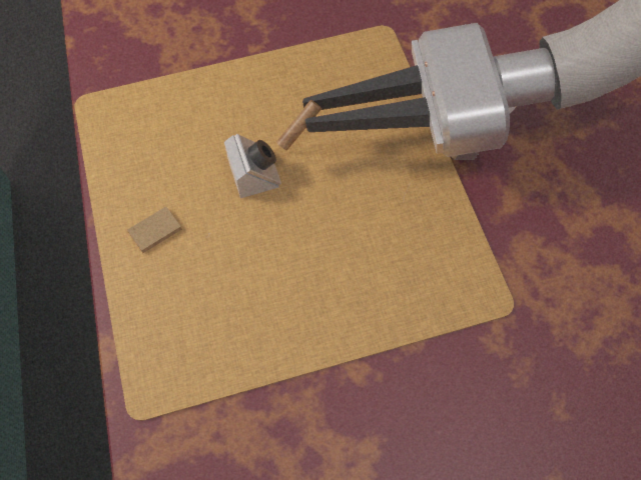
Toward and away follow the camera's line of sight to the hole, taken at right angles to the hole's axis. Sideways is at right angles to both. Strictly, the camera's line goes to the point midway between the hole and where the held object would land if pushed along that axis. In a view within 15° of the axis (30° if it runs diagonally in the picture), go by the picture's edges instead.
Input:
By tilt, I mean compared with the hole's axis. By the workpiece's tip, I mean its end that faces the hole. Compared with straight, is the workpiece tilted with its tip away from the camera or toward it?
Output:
It's tilted with its tip toward the camera.
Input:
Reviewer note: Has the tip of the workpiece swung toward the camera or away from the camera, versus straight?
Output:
The tip has swung 11° toward the camera.
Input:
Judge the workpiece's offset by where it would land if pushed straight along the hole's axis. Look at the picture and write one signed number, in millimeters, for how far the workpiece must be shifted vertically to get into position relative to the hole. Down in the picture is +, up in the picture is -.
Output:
-4 mm
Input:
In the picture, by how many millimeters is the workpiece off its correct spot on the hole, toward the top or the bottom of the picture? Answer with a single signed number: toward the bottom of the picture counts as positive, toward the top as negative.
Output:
+4 mm
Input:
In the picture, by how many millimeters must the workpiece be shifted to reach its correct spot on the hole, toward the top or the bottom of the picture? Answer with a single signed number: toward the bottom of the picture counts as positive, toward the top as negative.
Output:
-4 mm
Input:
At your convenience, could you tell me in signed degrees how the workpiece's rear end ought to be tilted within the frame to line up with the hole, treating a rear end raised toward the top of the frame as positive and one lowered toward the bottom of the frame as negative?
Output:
-13°
